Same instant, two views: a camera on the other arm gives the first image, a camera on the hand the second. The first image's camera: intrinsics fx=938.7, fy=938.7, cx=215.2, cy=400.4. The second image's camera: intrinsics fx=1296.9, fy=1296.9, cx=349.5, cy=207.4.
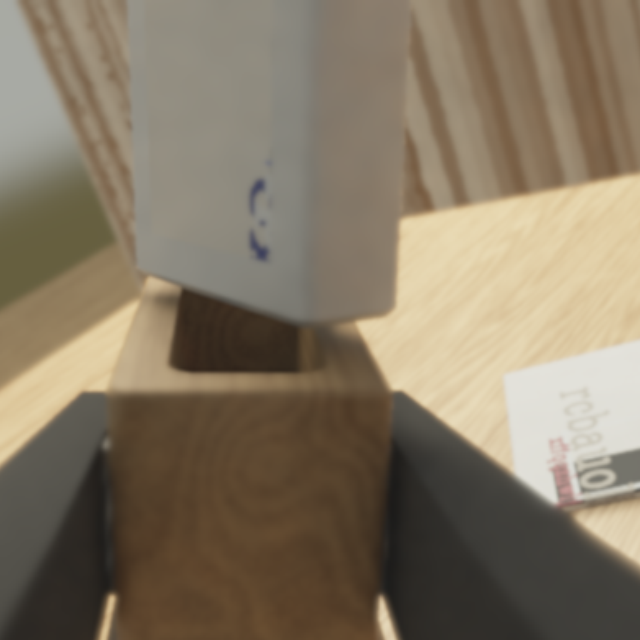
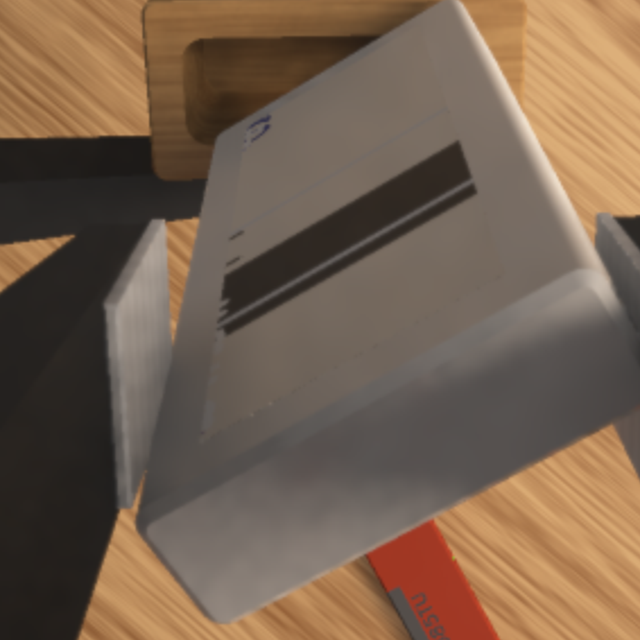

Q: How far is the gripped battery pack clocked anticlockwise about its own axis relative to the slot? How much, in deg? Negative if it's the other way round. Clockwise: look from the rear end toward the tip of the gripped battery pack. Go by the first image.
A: 30
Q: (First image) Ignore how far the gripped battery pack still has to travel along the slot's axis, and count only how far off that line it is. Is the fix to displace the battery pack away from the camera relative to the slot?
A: No
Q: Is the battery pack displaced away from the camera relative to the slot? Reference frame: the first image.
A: Yes
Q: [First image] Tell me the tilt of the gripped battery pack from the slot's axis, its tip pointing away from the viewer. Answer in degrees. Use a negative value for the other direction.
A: -1
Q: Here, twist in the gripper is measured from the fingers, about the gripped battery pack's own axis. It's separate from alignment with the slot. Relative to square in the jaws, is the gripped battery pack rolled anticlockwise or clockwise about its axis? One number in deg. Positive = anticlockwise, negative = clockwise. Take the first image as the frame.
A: 30
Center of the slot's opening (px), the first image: (243, 318)
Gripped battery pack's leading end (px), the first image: (251, 293)
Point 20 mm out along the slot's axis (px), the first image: (244, 104)
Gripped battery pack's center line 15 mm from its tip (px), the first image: (251, 135)
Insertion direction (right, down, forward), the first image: [0.00, 0.95, 0.33]
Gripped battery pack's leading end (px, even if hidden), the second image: (354, 102)
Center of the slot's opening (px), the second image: (335, 90)
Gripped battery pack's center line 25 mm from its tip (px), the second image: (362, 173)
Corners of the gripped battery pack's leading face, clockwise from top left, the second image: (220, 139), (452, 0), (489, 64), (260, 198)
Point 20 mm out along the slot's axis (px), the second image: (334, 144)
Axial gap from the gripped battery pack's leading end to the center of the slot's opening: 2.1 mm
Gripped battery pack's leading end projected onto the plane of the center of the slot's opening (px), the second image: (354, 97)
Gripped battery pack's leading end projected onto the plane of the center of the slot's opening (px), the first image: (251, 313)
